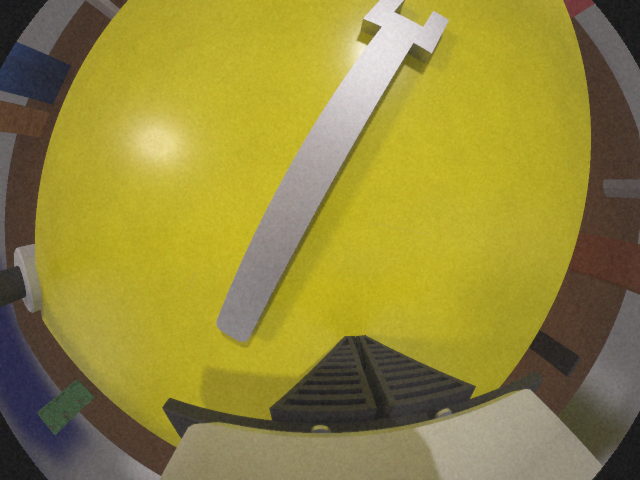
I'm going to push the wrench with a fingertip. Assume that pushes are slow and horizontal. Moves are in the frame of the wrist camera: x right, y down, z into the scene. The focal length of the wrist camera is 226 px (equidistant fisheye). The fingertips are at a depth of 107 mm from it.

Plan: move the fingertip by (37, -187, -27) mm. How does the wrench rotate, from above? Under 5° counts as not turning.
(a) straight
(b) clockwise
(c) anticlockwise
c

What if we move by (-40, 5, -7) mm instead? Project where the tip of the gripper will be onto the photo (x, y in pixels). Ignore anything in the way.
(275, 357)
